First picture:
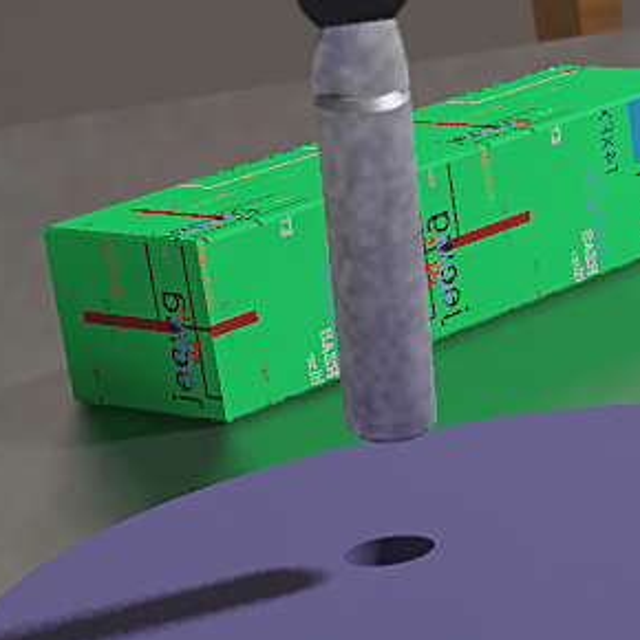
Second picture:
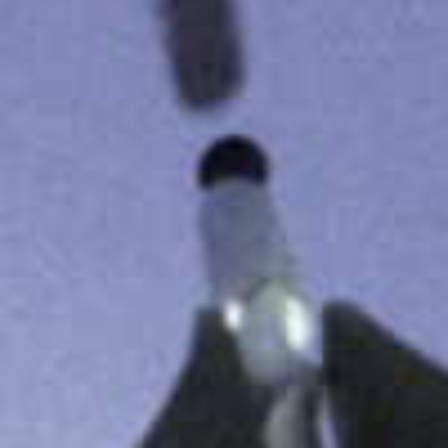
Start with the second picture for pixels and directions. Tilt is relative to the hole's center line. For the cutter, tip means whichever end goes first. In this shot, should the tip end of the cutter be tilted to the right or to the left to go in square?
It should be tilted to the left.

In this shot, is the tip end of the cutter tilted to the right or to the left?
It's tilted to the right.

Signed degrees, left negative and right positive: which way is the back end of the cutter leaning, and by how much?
-9.7°

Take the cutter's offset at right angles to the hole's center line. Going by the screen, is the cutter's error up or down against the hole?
The error is down on the screen.

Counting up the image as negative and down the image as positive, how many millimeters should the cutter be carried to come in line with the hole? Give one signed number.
-1 mm

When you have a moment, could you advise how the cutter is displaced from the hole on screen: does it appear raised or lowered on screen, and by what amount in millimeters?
Lowered, 1 mm

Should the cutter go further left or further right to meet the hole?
right

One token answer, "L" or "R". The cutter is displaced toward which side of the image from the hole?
L

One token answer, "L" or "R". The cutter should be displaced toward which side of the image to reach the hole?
R

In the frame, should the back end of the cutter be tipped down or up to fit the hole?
up
